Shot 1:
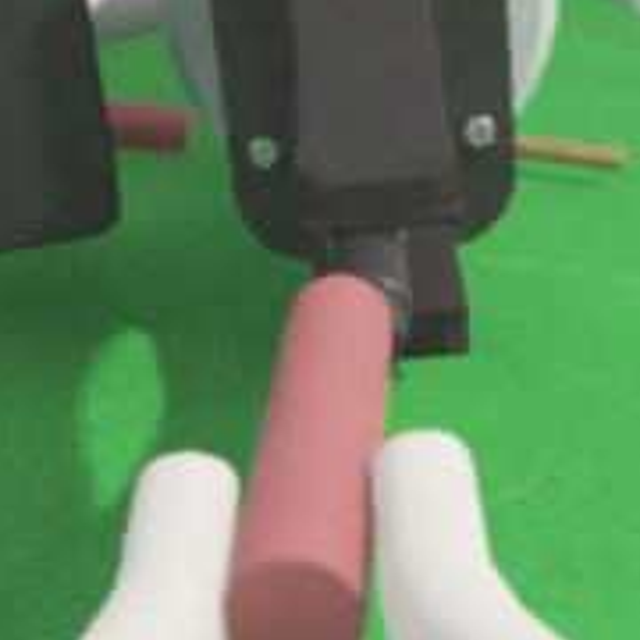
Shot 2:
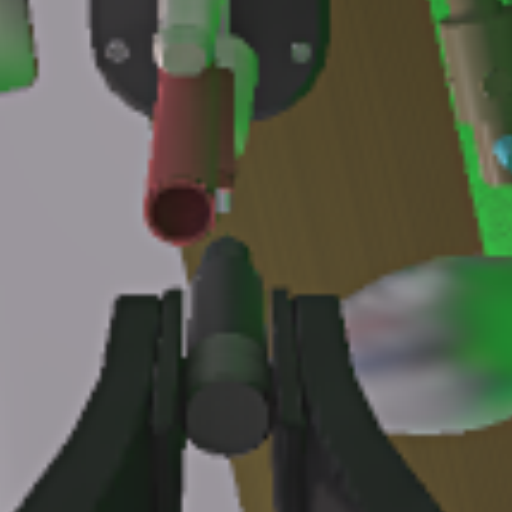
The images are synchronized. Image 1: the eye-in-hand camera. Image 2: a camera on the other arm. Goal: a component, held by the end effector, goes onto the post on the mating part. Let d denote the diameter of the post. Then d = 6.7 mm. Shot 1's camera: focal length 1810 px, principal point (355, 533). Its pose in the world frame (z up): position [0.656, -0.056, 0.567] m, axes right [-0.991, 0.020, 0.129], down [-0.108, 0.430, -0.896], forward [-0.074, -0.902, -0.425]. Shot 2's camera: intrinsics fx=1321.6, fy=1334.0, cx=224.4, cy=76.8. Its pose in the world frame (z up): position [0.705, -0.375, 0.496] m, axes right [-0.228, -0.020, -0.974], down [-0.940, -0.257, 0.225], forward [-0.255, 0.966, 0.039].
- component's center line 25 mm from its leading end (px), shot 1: (323, 431)
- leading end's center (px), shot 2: (180, 212)
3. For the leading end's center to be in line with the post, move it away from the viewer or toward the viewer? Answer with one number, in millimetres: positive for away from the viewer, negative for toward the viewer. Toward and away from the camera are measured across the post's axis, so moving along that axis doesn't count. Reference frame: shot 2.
3
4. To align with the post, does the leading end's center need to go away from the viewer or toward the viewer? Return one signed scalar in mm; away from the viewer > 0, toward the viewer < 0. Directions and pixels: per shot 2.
3
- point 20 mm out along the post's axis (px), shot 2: (226, 187)
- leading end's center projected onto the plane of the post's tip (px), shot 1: (340, 312)
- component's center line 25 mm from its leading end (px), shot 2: (185, 139)
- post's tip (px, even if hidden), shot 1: (375, 366)
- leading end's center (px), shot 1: (340, 324)
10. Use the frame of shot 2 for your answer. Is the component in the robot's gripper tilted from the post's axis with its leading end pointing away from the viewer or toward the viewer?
away
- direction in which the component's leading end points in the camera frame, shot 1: [0.05, -0.45, 0.89]
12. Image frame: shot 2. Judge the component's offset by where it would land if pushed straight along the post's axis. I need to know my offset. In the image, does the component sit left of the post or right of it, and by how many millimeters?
Left of it, 6 mm
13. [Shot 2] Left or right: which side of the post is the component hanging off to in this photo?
left
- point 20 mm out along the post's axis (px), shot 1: (381, 451)
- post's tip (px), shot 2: (226, 242)
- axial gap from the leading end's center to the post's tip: 3 mm
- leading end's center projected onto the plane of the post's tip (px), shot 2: (180, 221)
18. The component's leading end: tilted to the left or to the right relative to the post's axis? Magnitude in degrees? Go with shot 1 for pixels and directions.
4° right
